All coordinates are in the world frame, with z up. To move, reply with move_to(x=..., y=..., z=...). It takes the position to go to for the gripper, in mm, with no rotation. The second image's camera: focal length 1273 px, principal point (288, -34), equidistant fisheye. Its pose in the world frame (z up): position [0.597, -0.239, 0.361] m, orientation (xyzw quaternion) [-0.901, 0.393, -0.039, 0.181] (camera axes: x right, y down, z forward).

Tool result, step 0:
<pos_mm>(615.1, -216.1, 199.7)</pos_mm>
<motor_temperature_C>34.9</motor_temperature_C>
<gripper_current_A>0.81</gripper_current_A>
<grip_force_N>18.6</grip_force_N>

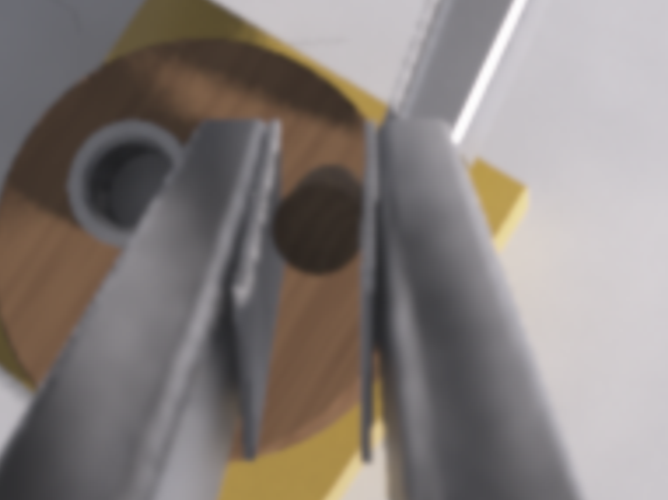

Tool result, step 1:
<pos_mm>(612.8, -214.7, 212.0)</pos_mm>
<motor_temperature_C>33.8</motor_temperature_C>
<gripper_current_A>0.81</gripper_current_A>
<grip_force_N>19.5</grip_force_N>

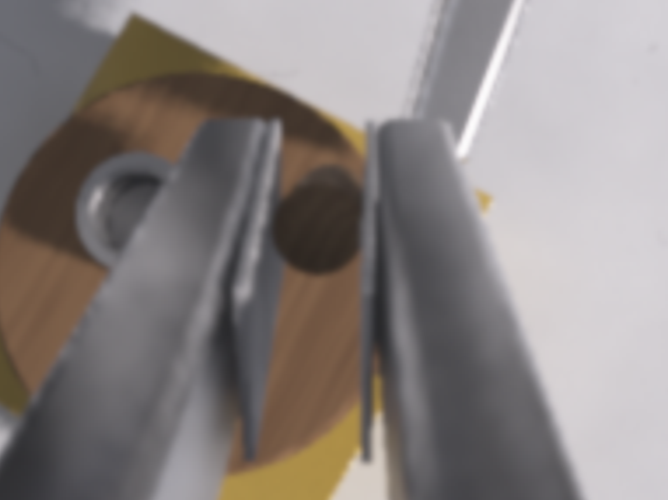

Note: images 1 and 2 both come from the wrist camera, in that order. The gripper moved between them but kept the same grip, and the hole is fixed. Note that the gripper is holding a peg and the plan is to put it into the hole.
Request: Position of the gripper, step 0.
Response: (615.1, -216.1, 199.7)
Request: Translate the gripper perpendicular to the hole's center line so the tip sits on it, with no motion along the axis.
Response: move_to(x=593.5, y=-192.8, z=212.0)
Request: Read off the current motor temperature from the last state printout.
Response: 33.8 C
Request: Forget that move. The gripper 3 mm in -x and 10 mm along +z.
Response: move_to(x=609.8, y=-214.7, z=222.0)
